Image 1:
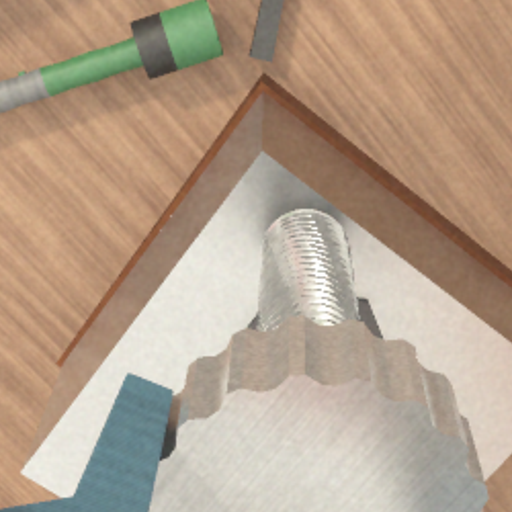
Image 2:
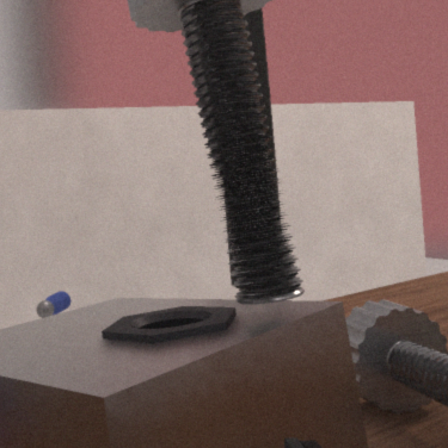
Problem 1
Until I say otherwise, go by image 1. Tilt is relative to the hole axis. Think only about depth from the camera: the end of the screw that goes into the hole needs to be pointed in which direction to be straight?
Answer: Away from the camera
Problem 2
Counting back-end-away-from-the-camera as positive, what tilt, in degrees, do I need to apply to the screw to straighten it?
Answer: -2 degrees
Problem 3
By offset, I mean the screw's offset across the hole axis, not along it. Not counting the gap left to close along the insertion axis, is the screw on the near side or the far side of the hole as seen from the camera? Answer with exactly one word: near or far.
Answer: near
